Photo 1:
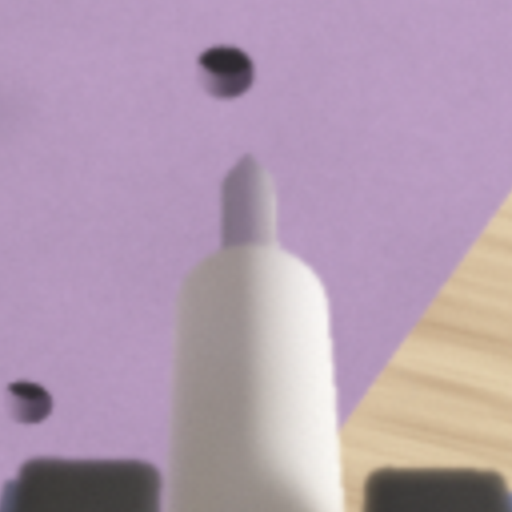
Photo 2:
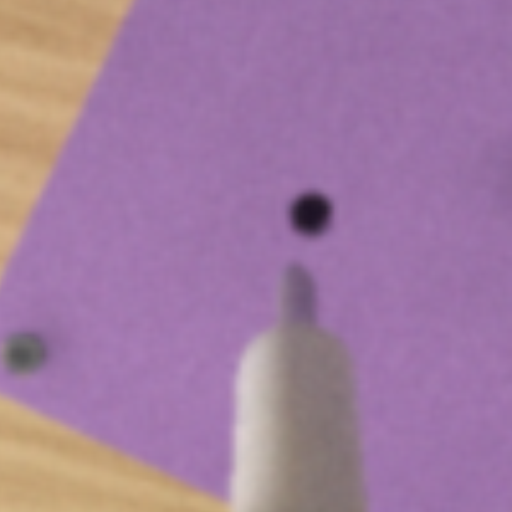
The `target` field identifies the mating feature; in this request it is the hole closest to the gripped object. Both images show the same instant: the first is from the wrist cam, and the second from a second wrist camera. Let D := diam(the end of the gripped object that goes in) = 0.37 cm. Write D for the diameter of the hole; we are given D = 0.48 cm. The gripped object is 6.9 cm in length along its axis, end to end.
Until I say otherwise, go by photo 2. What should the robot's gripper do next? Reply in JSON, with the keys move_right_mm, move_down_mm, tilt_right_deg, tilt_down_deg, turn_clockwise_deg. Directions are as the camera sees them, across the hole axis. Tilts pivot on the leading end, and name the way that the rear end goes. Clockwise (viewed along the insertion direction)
{"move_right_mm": 2.0, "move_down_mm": -1.4, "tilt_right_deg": 1, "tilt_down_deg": -8, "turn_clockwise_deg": 0}
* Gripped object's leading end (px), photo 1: [247, 155]
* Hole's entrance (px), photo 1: [224, 72]
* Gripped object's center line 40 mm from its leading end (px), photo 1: [252, 449]
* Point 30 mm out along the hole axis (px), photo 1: [214, 301]
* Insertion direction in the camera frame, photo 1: [0.02, -0.61, 0.79]
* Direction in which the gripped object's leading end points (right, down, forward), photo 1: [0.00, -0.49, 0.87]
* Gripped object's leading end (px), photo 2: [295, 263]
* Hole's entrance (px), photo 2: [311, 215]
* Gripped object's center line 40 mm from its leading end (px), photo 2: [299, 474]
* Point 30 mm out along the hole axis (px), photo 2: [324, 294]
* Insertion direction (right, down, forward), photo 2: [-0.02, -0.36, 0.93]
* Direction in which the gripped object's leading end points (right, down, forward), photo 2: [0.00, -0.49, 0.87]
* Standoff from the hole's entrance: 14.1 mm
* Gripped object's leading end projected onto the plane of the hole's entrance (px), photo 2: [291, 228]
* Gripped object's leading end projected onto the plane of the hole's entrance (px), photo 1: [250, 57]
